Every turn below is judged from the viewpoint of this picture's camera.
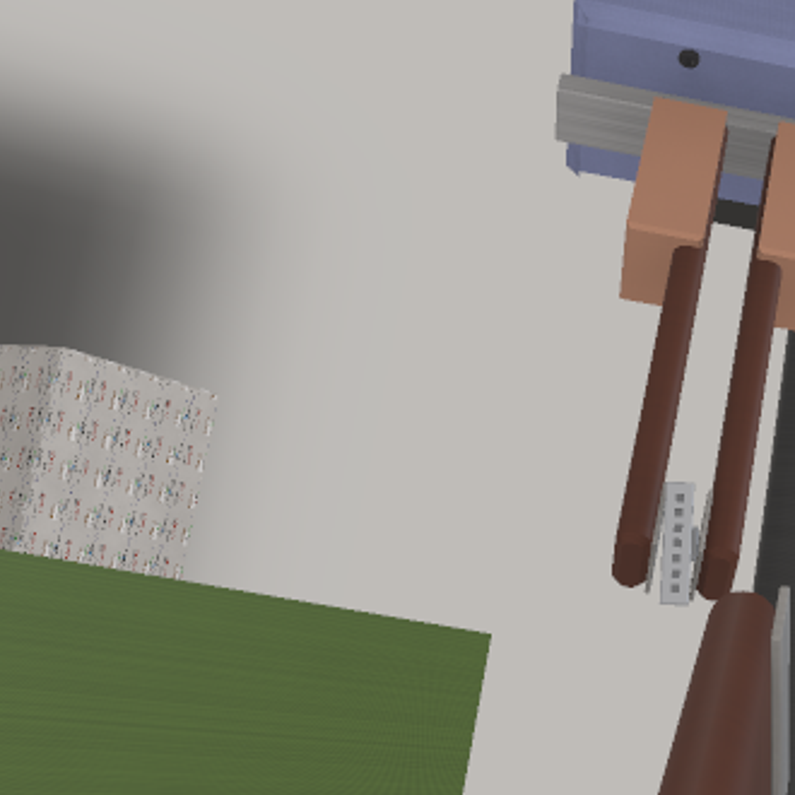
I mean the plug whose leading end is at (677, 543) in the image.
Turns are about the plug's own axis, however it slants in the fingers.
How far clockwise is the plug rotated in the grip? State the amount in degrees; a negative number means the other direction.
-7.0
